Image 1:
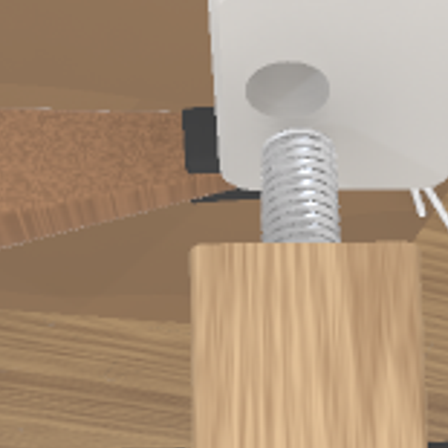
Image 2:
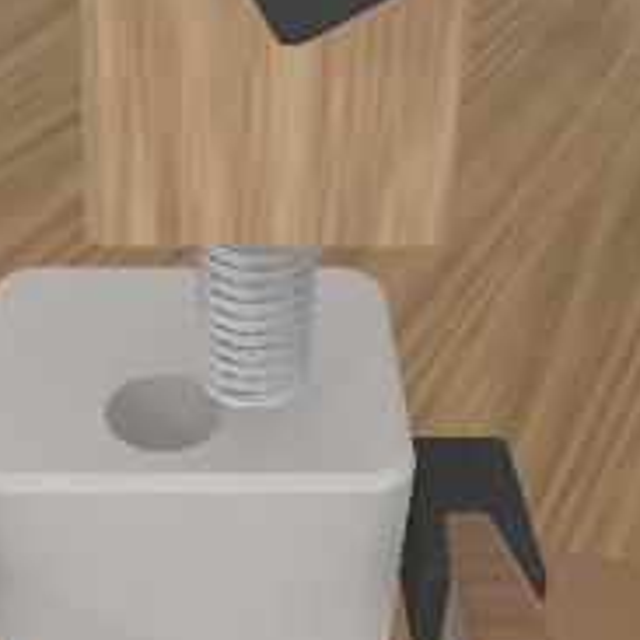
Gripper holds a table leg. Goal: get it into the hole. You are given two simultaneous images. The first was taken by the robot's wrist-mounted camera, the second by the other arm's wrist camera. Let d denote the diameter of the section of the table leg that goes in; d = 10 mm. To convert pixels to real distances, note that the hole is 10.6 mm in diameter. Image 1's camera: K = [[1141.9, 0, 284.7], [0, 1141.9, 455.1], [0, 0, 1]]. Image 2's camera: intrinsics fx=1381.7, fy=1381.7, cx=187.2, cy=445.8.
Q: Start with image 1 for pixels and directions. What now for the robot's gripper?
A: Shift the table leg 1 mm to the left and 8 mm nearer to the camera. Then guide it straight in.
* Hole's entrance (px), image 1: (287, 91)
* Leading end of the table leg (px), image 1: (298, 150)
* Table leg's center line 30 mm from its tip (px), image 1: (304, 356)
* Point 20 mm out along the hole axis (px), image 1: (290, 227)
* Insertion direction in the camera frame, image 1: [-0.02, -0.93, 0.38]
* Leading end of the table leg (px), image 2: (252, 376)
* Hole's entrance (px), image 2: (163, 412)
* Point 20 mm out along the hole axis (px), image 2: (160, 221)
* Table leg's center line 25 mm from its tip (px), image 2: (262, 122)
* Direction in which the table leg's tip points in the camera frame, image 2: [0.00, 0.74, 0.67]
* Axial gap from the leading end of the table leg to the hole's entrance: 3 mm
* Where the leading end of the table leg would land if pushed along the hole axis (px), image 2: (251, 401)
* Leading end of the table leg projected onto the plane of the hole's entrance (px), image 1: (298, 131)
